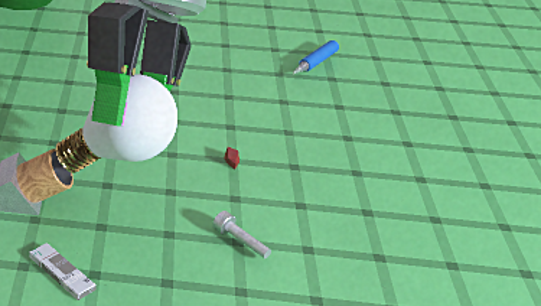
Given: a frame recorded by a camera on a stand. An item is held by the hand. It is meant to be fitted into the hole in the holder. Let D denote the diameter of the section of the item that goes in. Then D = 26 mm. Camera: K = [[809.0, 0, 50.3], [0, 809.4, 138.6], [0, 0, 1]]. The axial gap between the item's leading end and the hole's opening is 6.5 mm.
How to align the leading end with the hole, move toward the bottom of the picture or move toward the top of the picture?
Down
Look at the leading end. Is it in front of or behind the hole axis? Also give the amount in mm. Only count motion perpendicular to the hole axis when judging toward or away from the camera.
Hard to tell from this view: probably between 2 mm in front and 9 mm behind. I'd look again from closer, or from another side.
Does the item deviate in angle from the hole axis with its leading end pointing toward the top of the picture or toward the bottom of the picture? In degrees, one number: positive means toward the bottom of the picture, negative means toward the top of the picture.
5
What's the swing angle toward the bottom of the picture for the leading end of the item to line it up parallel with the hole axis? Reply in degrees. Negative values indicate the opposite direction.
-5
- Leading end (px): (66, 157)
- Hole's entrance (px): (61, 168)
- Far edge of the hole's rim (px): (68, 165)
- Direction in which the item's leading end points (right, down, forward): [-0.75, 0.46, 0.48]
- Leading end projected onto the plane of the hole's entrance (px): (58, 161)
